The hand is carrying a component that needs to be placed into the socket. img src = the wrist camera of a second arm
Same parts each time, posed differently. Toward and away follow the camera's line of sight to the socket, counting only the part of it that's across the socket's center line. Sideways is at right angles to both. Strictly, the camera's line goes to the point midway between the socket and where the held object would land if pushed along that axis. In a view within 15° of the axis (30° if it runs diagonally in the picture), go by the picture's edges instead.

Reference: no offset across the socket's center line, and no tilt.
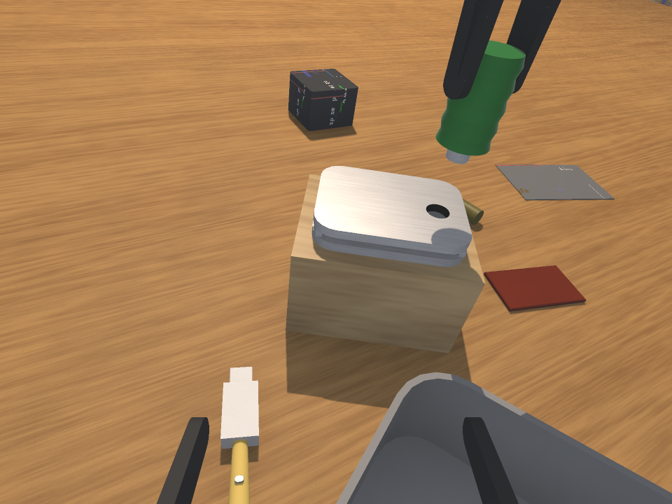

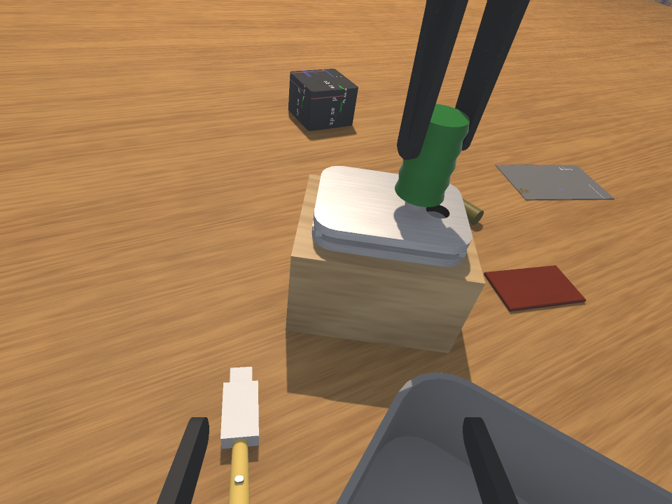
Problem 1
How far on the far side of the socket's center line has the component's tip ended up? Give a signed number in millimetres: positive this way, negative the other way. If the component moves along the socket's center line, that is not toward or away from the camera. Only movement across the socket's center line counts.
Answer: -5.3

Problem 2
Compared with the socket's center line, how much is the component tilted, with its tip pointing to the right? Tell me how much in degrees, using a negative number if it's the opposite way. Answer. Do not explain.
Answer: 0

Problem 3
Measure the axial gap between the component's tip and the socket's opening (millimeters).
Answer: 2.6 mm
